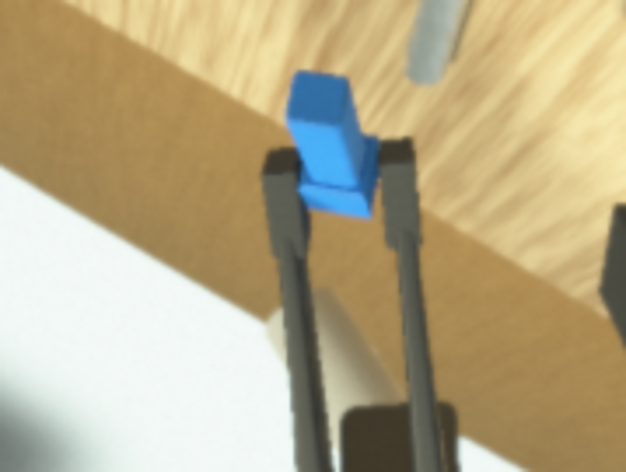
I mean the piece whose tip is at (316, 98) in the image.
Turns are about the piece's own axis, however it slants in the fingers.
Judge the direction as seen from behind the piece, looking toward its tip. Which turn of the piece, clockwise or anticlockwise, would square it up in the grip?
Clockwise

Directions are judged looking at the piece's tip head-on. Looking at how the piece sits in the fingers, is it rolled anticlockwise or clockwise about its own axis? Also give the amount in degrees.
Clockwise, 14.4°

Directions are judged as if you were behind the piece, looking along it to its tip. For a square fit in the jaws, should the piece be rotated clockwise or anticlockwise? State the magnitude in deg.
Clockwise, 14.4°

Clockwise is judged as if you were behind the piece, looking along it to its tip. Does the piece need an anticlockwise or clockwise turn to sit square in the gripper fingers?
Clockwise
